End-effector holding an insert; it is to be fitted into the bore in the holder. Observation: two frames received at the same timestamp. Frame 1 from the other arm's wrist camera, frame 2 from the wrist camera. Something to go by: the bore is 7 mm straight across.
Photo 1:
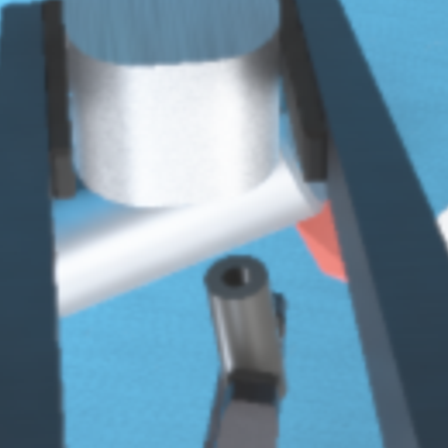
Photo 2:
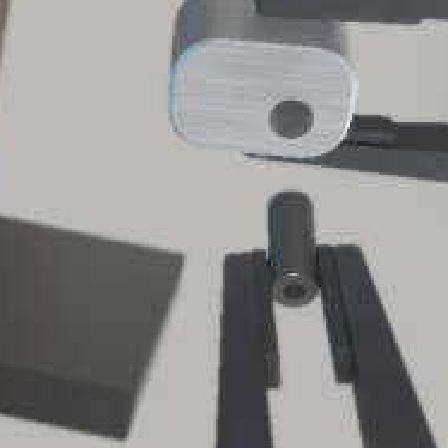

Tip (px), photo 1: [236, 277]
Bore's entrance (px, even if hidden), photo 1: [201, 143]
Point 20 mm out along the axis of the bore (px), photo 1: [204, 292]
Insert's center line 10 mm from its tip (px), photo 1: [248, 345]
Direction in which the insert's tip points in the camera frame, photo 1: [-0.20, -0.79, -0.57]
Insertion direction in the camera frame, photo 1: [-0.08, -0.80, -0.59]
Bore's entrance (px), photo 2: [291, 119]
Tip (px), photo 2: [290, 207]
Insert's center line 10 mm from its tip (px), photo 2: [292, 256]
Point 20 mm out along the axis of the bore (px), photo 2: [297, 194]
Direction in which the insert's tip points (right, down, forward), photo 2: [0.01, -0.70, 0.72]
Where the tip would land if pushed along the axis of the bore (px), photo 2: [285, 137]
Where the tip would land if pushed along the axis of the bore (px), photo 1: [234, 138]
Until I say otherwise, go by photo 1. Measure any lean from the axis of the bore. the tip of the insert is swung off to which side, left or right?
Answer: left
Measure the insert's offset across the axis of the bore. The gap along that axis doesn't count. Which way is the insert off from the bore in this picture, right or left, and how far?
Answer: Right, 3.2 mm
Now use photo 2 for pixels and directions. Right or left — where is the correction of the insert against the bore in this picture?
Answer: Right
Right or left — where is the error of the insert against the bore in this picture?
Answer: Left
